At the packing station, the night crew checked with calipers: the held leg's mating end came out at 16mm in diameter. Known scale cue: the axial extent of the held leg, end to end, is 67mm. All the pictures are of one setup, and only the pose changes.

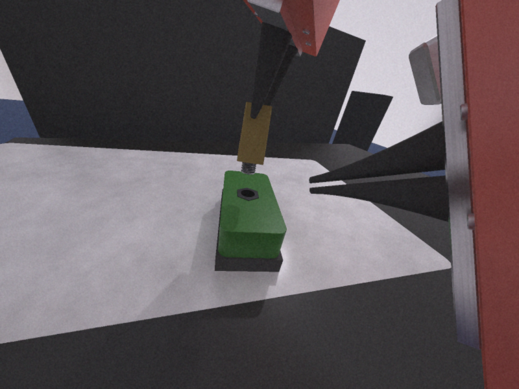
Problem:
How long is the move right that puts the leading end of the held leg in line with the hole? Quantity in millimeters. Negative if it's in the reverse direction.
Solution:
3
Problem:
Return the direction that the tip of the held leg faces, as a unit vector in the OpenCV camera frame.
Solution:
[-0.16, 0.89, 0.42]

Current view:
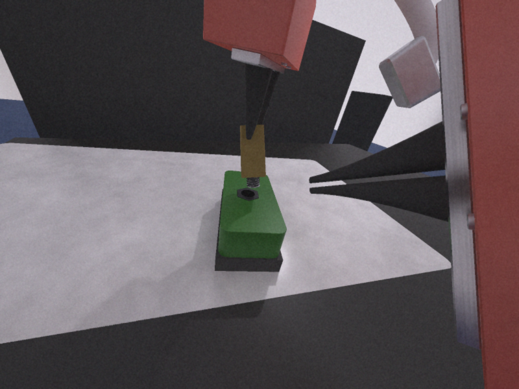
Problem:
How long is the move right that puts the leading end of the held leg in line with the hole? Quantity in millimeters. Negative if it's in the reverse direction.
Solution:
-5
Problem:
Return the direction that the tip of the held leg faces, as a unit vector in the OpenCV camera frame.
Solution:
[0.03, 0.94, 0.35]

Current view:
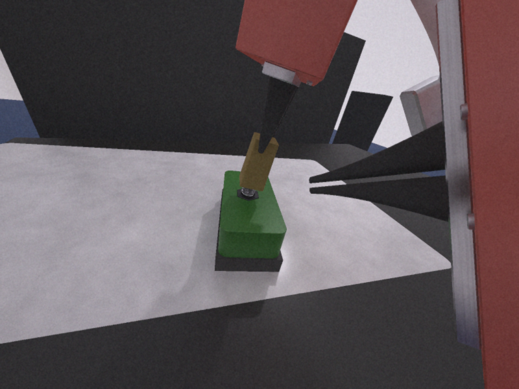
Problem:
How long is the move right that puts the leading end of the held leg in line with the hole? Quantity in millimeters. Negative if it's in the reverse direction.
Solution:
0
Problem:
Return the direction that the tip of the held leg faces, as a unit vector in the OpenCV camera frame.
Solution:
[-0.29, 0.79, 0.54]

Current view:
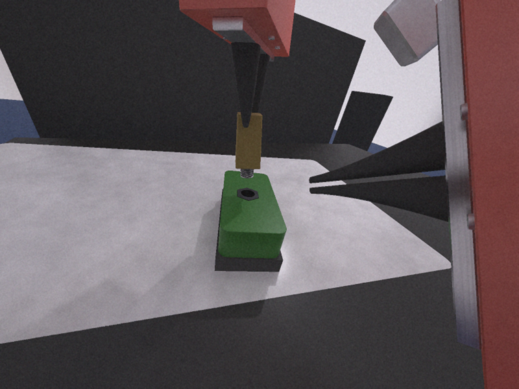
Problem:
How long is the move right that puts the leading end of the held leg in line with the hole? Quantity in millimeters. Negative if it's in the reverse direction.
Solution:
4
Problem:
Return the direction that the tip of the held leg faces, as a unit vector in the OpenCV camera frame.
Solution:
[-0.05, 0.87, 0.50]

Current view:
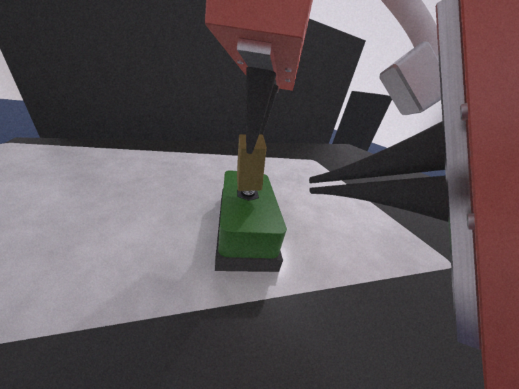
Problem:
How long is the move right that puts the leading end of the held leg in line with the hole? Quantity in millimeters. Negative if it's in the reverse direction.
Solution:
0
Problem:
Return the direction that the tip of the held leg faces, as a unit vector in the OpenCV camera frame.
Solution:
[-0.07, 0.65, 0.75]

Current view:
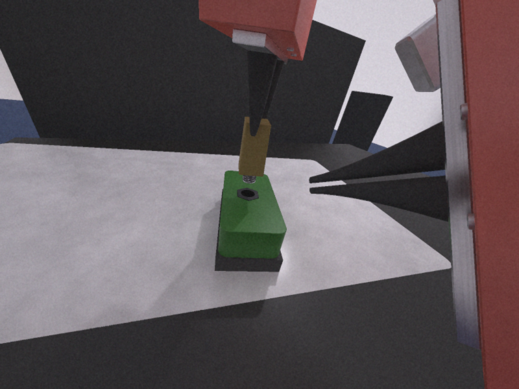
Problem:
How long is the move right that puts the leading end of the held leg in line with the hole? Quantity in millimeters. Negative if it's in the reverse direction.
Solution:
1
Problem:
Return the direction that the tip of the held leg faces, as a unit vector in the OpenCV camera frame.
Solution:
[-0.14, 0.80, 0.58]

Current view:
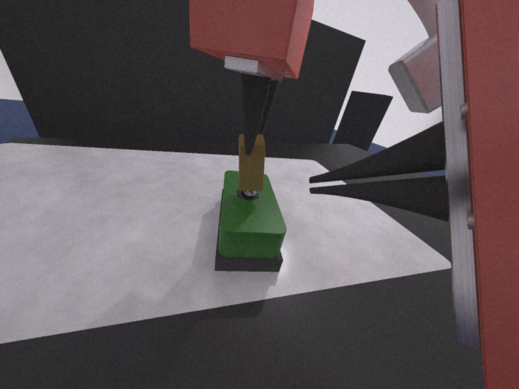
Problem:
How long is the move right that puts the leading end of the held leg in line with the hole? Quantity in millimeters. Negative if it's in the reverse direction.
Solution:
-2
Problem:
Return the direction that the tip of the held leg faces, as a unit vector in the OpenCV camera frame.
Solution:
[-0.03, 0.72, 0.69]

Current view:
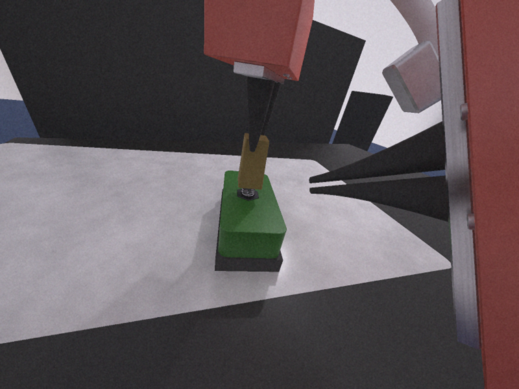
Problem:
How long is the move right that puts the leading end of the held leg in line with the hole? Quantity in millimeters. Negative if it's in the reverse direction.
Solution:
0
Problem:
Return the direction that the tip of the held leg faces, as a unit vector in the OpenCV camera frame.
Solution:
[-0.14, 0.84, 0.52]
